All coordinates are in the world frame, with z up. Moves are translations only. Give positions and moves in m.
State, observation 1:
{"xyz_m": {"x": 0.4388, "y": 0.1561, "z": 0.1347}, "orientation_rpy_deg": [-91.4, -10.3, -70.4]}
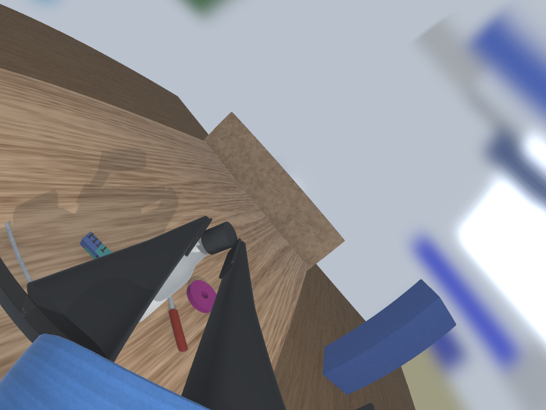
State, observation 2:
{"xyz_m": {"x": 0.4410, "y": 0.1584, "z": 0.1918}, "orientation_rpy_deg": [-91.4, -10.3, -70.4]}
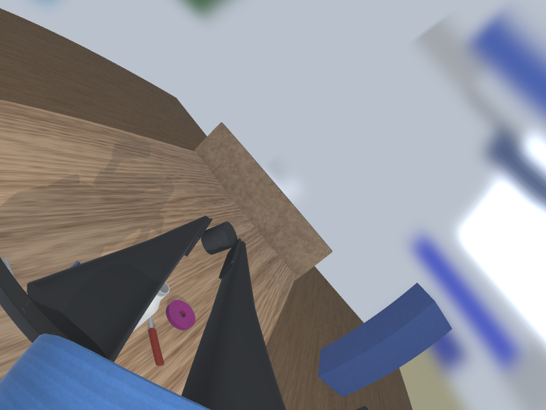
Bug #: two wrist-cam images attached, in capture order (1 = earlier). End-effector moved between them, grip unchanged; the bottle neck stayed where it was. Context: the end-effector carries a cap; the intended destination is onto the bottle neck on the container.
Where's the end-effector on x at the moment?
0.4410 m
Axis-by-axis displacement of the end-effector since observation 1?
{"x": 0.0022, "y": 0.0023, "z": 0.0571}
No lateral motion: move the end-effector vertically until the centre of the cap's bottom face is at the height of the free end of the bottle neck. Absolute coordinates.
{"x": 0.4410, "y": 0.1584, "z": 0.1293}
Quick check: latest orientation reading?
[-91.4, -10.3, -70.4]
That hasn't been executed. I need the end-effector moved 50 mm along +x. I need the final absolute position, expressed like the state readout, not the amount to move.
{"x": 0.4910, "y": 0.1584, "z": 0.1918}
